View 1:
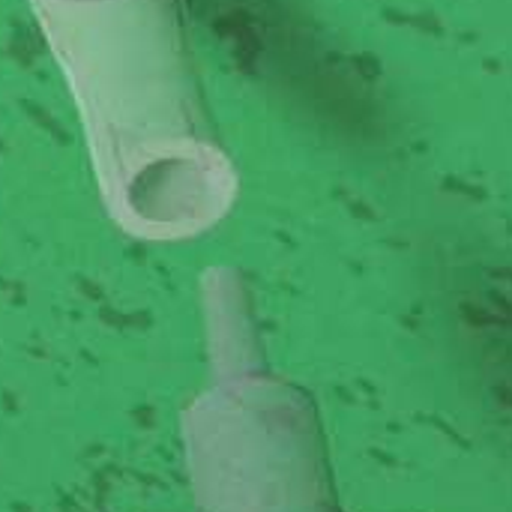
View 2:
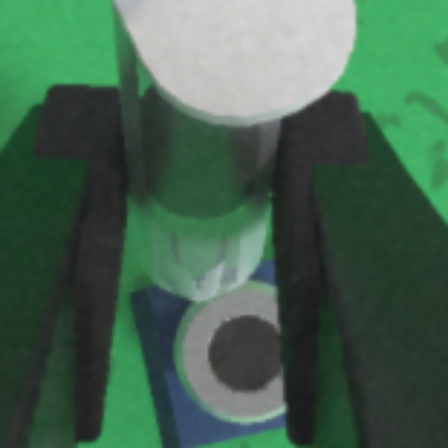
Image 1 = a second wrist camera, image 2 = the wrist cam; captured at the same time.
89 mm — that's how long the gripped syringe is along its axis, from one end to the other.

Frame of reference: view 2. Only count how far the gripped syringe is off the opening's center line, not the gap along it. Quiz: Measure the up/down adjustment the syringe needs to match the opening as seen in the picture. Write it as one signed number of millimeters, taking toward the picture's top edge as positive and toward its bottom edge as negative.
-8 mm
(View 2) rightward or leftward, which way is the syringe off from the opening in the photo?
leftward
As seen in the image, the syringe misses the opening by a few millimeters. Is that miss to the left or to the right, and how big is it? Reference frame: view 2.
To the left, 5 mm
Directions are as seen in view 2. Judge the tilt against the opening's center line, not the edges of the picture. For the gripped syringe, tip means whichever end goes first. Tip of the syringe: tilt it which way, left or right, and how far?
2° to the right
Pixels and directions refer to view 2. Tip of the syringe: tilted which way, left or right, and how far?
2° to the left
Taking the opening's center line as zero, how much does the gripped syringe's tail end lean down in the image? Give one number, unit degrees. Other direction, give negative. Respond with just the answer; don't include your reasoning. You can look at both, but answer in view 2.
-16
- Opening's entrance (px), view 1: (170, 190)
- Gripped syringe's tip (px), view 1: (222, 275)
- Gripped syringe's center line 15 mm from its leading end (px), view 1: (249, 412)
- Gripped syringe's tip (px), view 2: (198, 280)
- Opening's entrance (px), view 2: (245, 354)
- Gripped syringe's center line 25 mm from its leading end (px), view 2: (199, 199)
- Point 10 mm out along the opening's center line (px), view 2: (246, 354)
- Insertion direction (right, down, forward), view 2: [0.02, 0.14, 0.99]
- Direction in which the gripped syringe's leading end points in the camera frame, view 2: [-0.01, 0.40, 0.91]
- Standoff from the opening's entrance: 4 mm
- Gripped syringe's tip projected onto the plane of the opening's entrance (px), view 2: (199, 282)
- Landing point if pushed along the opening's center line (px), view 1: (212, 245)
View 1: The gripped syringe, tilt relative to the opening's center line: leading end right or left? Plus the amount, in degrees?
7 degrees right
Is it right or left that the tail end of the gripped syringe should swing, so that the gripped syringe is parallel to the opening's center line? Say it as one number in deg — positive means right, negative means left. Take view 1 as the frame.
7
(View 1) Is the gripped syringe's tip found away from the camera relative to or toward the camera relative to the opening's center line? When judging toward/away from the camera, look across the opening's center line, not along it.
Away
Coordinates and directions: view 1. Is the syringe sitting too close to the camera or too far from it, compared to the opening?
Too far
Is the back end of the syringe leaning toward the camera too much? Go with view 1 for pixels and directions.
No
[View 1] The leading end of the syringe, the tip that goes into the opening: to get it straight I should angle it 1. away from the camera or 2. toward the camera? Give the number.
1
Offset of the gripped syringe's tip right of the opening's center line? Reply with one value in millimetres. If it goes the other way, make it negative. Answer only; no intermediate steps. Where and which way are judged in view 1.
2
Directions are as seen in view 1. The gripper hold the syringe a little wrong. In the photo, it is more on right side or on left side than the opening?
Right side
